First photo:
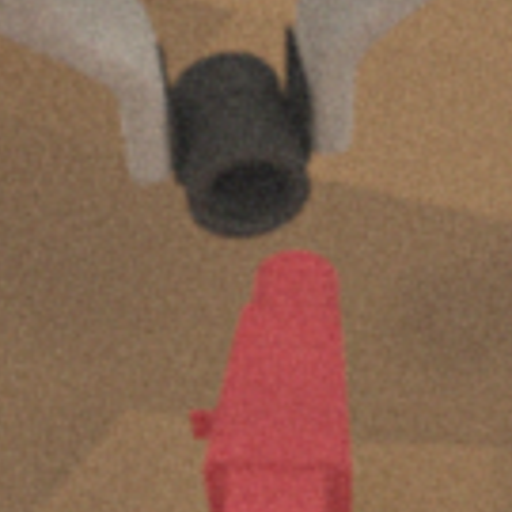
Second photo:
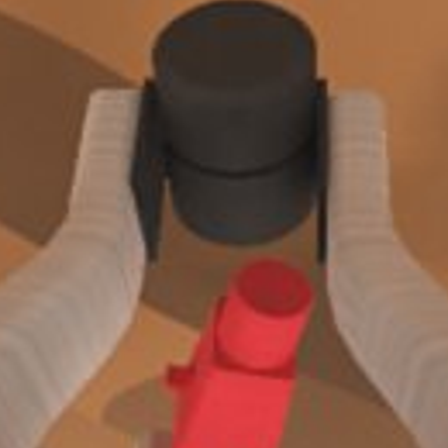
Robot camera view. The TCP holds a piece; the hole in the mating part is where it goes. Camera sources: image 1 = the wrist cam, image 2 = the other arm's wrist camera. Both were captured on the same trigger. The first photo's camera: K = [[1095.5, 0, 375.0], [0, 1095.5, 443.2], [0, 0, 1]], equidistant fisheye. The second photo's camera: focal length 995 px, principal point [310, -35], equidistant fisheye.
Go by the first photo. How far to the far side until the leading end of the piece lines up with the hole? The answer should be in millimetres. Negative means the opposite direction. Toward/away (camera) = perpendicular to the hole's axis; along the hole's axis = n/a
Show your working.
The first photo: leading end at [297, 279], hole at [249, 196]
The second photo: leading end at [273, 288], hole at [243, 193]
Let g be the gap along the axis, d the offset away from the first photo's camera, and s the offset to the right in the first photo
s ≈ 3.4 mm
In the first photo it looks 11.9 mm out along the axis: 0.7 g + 0.71 d - 0.01 s = 11.9
In the second photo it looks 13.1 mm out along the axis: 0.67 g - 0.72 d + 0.17 s = 13.1
Solving: g = 17.8 mm, d = -0.8 mm
Answer: +0.8
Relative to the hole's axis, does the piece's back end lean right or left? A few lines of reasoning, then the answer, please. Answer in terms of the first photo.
Leading end at [297, 279]
30 mm back along its center line: [283, 467]
If it were straight, that would be at [349, 474]
The difference has a component of 62.4 px left
At about 8.89 px/mm, that's 62.4 / 8.89 = 7.0 mm
Its back end leans asin(7.0 / 30) = 13° that way, so its leading end points right
Answer: left
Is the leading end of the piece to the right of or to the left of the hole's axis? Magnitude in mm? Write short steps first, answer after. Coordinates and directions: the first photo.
Leading end at [297, 279], hole at [249, 196]
Gap along the axis ≈ 17.8 mm
Pushed straight in, it lands at [272, 186]
Its miss has a component of 24.2 px right
Scale that way ≈ 7.17 px/mm
Offset = 24.2 / 7.17 = 3.4 mm
Answer: 3.4 mm right
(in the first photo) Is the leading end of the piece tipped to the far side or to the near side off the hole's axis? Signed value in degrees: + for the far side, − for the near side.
+7
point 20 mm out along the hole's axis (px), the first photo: [276, 303]
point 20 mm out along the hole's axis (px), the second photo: [250, 290]
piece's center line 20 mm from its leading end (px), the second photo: [243, 372]
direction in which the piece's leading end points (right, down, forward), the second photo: [0.25, -0.84, -0.48]
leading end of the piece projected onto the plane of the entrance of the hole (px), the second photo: [269, 201]
